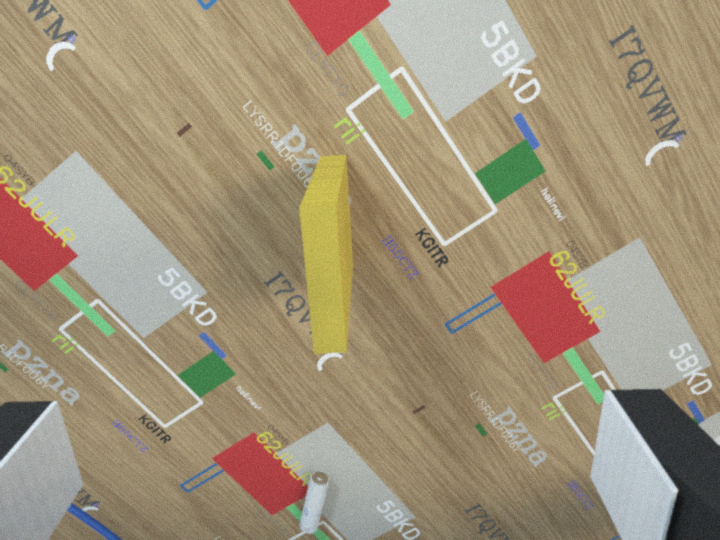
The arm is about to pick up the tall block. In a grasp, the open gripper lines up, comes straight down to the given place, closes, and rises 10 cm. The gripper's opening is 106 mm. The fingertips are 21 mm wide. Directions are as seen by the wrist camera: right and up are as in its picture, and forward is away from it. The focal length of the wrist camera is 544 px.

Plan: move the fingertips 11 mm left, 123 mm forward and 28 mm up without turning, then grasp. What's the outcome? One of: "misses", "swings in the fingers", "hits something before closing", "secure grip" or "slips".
misses

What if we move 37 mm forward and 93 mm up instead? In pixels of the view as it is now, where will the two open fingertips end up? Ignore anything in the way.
[144, 59] and [536, 44]

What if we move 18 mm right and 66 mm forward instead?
[234, 379] and [562, 372]

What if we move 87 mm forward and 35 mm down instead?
[198, 463] and [491, 458]
